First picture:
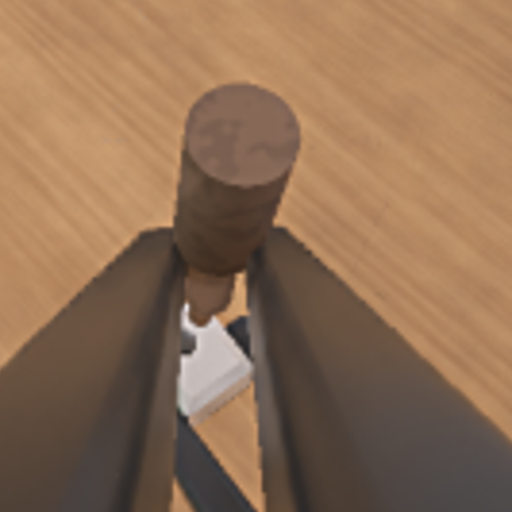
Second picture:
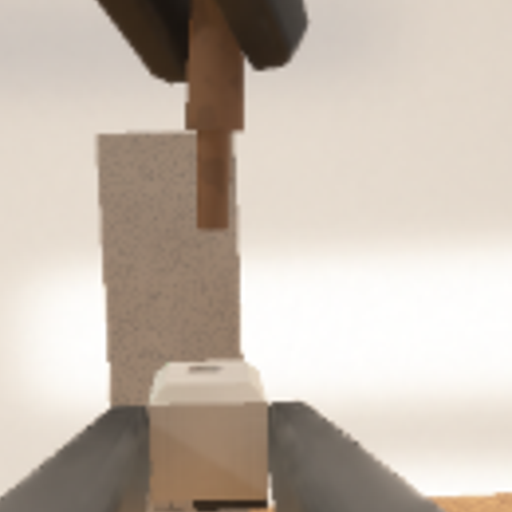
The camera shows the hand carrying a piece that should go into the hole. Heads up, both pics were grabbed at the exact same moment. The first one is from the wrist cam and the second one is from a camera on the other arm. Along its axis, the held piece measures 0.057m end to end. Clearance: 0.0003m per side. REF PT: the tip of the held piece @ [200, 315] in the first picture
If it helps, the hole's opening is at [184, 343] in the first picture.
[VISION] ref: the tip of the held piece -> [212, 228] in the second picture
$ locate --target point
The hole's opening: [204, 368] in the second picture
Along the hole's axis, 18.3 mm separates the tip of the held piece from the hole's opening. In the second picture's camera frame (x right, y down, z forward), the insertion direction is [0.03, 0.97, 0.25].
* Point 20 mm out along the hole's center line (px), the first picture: [184, 307]
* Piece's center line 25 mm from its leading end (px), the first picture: [214, 254]
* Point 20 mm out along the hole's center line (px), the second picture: [199, 214]
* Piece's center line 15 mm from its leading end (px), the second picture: [214, 103]
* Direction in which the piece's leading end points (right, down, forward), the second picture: [-0.02, 0.96, 0.28]
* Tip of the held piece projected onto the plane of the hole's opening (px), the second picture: [215, 371]
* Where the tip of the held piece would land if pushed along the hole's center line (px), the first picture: [197, 347]
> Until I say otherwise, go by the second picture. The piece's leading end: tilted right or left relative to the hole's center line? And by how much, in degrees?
3° left
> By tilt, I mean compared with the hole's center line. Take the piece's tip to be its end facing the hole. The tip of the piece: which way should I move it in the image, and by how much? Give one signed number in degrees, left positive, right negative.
-3°
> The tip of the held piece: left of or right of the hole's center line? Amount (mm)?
1.5 mm right
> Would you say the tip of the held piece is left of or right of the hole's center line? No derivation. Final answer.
Right
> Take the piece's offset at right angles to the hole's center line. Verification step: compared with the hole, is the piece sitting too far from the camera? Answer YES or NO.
NO
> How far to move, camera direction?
2.0 mm away from the camera.
